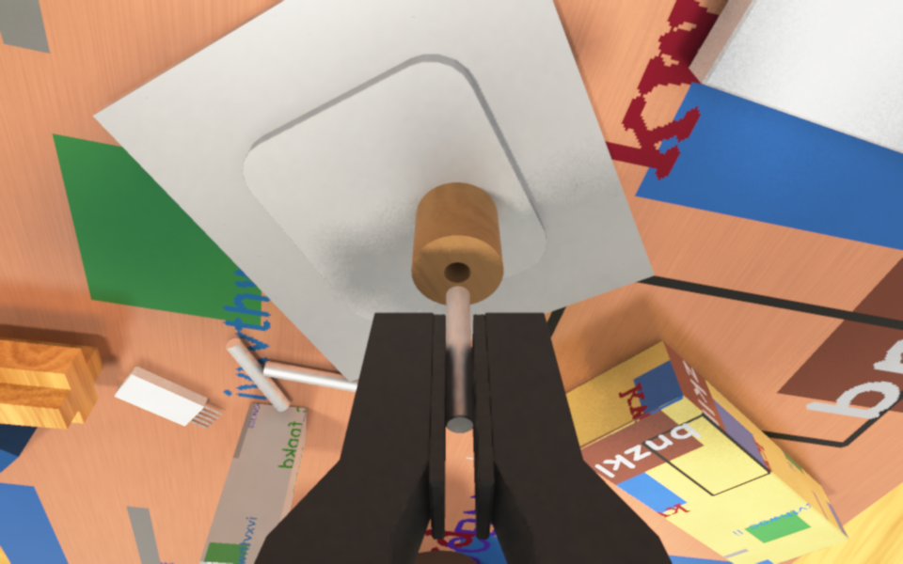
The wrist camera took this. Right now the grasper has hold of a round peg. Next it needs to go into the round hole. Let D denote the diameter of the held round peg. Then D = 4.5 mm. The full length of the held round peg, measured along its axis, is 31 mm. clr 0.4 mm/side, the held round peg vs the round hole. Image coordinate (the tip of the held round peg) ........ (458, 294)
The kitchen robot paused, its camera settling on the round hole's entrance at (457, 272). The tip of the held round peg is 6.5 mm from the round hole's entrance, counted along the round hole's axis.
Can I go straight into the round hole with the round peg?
Yes. It's lined up and straight, so slide it straight in.
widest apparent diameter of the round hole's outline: 27 px
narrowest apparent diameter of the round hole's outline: 20 px
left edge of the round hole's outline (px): (444, 272)
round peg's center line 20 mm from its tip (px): (459, 371)
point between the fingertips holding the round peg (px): (458, 345)
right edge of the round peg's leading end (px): (469, 294)
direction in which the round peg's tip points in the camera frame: [0.00, -0.63, 0.77]
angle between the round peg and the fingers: 3.0 degrees
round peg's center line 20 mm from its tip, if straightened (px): (459, 373)
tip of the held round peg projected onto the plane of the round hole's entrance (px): (457, 272)
